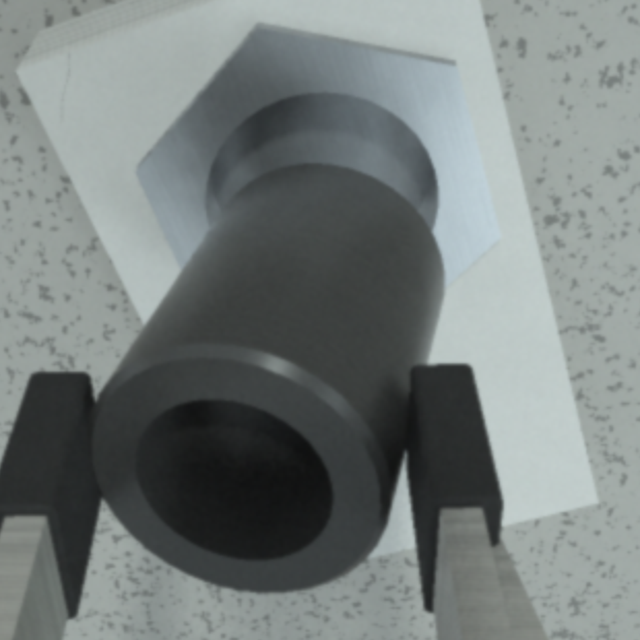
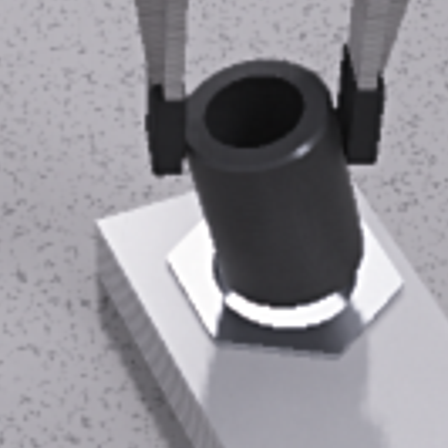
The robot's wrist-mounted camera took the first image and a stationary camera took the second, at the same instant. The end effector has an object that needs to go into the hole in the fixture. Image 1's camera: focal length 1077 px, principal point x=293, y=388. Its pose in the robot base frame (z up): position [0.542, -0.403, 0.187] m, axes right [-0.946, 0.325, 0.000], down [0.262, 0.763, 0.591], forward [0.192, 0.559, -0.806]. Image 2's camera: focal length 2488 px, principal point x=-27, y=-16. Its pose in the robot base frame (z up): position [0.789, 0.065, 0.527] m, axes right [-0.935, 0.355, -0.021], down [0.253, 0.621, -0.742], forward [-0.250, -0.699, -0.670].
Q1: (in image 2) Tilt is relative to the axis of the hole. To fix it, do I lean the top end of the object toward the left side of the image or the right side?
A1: Right side
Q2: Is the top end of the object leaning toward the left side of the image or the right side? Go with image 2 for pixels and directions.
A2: Left side
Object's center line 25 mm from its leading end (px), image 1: x=287, y=360
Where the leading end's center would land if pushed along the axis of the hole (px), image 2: x=288, y=286
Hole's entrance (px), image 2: x=284, y=268
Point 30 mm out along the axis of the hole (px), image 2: x=291, y=192
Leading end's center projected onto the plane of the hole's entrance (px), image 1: x=322, y=237
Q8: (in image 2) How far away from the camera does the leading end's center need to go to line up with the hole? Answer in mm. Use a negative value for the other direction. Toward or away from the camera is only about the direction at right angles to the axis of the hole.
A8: 5.9
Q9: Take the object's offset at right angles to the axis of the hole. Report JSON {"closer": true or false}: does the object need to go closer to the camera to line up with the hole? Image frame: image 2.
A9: {"closer": false}
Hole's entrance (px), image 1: x=321, y=205
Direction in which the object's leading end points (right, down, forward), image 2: [0.26, 0.73, 0.64]
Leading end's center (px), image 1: x=324, y=276
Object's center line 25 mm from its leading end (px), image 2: x=274, y=187
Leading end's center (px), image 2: x=291, y=252
